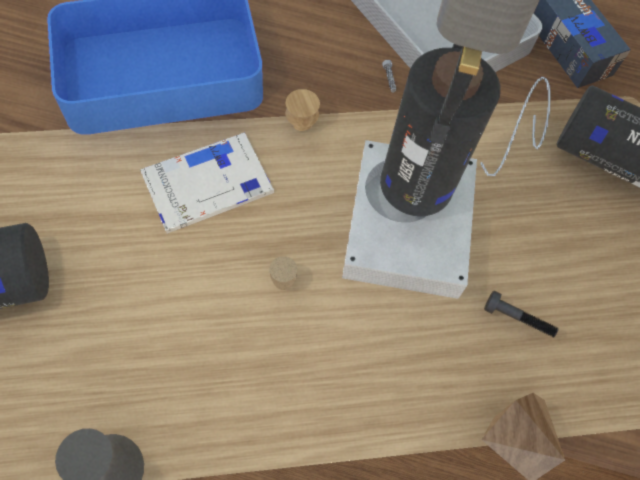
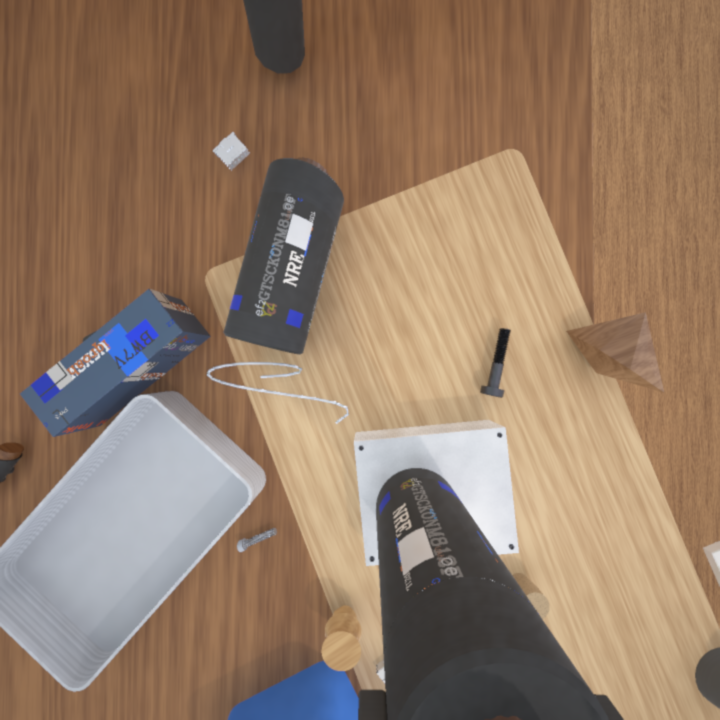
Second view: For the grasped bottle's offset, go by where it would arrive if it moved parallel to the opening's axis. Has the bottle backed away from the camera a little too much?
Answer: No
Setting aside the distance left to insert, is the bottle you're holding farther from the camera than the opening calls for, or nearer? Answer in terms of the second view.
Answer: Nearer
